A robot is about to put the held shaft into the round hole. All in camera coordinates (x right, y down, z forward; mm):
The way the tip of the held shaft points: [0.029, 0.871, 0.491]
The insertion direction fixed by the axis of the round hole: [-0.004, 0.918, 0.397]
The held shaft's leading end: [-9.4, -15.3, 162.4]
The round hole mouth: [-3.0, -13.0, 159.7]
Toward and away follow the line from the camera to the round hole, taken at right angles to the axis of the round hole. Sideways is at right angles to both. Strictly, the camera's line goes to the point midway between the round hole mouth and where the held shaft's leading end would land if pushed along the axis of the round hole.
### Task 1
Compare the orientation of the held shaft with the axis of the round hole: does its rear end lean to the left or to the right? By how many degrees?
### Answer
2° left
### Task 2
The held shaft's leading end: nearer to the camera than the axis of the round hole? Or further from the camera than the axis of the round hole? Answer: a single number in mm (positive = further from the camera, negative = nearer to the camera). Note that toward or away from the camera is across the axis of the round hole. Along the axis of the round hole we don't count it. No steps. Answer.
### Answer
3.6
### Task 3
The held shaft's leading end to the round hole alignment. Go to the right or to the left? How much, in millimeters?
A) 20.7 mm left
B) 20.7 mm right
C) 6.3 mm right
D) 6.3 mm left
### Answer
C
